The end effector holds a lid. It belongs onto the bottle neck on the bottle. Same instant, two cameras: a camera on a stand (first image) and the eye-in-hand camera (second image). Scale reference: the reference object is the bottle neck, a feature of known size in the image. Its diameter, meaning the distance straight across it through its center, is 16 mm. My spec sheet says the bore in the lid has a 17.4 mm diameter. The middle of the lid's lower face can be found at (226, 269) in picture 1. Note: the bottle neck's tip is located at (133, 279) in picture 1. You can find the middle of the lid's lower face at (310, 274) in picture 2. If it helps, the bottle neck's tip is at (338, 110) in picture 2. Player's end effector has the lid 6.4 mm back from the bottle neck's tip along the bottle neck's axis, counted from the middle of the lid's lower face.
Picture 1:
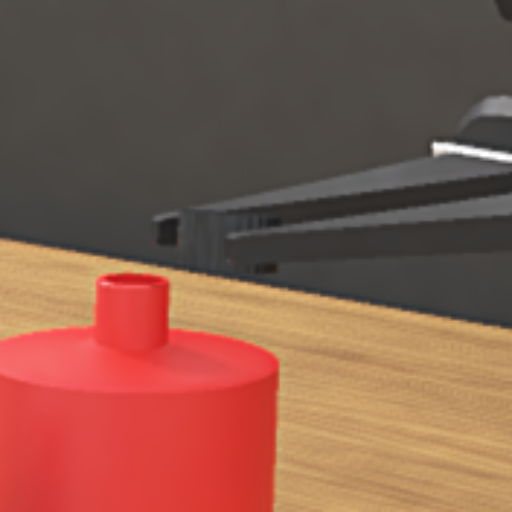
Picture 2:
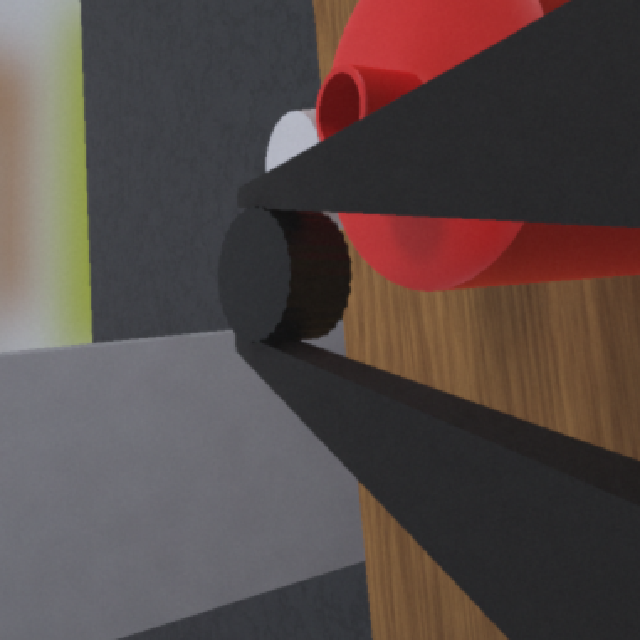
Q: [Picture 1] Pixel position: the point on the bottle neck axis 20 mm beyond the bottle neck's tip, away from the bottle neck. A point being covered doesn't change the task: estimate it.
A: (136, 186)
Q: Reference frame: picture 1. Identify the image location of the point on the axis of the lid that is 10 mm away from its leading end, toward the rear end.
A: (229, 220)
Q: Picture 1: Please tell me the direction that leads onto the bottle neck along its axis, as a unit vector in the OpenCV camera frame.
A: [-0.04, 1.00, 0.01]
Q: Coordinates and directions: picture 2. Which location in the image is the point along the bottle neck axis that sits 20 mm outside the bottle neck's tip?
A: (232, 101)
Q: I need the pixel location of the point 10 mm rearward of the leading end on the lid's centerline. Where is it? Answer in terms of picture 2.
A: (259, 274)
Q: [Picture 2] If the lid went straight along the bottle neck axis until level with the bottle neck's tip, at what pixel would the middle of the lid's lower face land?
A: (343, 272)
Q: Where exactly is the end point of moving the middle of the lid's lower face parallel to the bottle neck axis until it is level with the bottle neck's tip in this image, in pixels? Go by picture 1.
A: (225, 300)
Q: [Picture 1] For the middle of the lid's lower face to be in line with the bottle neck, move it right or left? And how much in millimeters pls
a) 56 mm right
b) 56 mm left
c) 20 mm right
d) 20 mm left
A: d
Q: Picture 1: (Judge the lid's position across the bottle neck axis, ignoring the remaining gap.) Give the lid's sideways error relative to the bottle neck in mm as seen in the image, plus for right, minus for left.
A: +20 mm
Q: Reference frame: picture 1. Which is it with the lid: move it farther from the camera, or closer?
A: Move it farther from the camera, 20 mm.
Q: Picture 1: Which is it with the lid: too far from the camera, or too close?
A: Too close to the camera, 20 mm.
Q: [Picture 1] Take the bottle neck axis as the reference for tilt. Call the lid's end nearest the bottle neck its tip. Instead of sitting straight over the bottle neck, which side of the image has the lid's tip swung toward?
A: Left
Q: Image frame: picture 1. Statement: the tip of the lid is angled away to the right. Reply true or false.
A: false
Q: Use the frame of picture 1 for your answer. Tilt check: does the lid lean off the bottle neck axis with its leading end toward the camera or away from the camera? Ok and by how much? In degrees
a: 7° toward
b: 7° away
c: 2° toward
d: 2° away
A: a
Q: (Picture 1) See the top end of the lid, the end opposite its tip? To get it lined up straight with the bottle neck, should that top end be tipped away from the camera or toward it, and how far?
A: Toward the camera, 7 degrees.
